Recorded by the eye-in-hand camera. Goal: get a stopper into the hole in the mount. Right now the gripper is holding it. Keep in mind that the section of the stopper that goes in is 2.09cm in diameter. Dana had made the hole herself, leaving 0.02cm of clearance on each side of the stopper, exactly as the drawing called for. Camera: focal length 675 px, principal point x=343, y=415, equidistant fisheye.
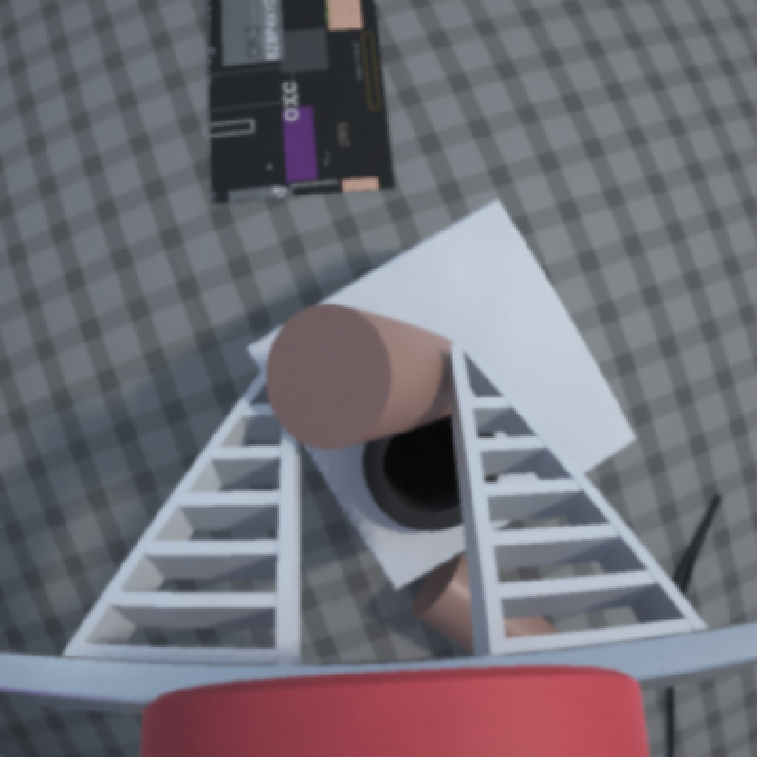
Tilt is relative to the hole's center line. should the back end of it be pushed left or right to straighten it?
right
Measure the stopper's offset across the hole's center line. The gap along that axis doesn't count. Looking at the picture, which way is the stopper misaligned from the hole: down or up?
Up
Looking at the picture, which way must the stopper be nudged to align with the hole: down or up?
Down
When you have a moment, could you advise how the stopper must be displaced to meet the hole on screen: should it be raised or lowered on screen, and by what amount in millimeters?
Lowered, 18.6 mm
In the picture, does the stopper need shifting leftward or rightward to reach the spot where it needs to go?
It needs shifting rightward.
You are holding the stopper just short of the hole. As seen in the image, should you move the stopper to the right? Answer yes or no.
Yes
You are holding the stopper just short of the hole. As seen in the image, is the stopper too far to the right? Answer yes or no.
No
